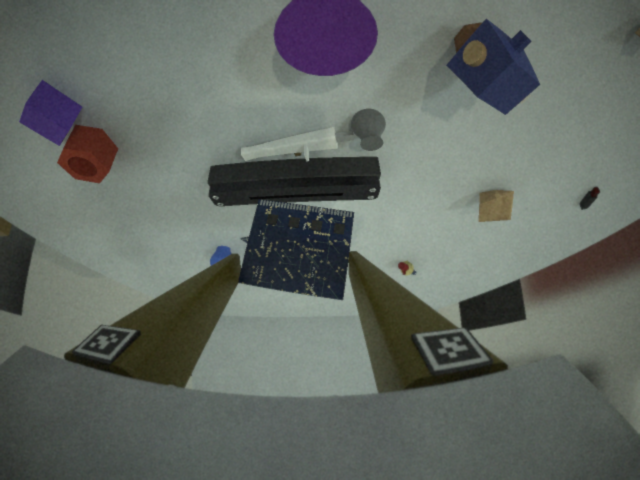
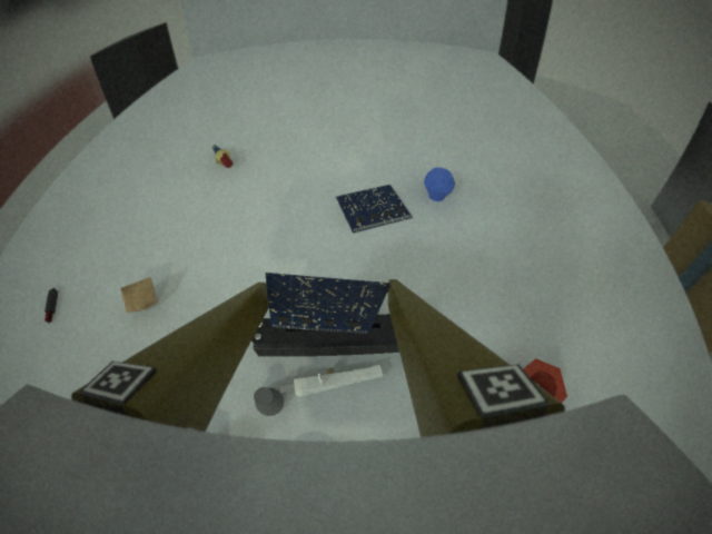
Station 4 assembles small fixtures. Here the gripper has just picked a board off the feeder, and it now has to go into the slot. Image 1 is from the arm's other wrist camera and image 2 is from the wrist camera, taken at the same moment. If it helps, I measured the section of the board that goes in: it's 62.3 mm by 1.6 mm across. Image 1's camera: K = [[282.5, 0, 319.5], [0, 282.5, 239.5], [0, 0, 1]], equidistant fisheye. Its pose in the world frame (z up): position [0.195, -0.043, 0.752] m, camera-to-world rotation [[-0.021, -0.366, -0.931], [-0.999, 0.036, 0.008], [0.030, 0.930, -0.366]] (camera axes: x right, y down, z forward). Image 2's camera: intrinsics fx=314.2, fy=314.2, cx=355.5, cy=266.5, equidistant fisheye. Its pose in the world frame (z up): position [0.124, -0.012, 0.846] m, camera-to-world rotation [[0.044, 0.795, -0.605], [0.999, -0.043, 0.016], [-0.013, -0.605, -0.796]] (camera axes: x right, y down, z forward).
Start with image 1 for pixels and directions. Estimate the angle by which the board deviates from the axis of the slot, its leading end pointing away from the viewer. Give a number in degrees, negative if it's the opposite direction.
-2
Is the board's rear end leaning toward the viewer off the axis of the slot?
No
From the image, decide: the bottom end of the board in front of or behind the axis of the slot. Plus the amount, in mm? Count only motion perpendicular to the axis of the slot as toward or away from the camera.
In front, 7.6 mm
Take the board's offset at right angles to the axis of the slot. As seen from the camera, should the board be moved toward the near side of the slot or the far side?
far
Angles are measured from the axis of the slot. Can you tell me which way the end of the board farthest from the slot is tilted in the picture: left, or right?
Left
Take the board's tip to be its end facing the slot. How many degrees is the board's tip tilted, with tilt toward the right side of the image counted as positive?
10°
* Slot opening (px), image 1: [295, 196]
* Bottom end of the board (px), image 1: [305, 205]
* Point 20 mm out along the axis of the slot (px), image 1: [295, 222]
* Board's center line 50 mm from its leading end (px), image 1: [291, 282]
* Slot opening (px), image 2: [332, 327]
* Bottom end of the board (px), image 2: [320, 329]
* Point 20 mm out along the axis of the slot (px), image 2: [330, 313]
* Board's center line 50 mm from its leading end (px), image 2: [327, 285]
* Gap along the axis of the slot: 11.6 mm
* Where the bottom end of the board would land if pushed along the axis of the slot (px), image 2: [322, 337]
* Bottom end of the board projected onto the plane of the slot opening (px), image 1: [305, 190]
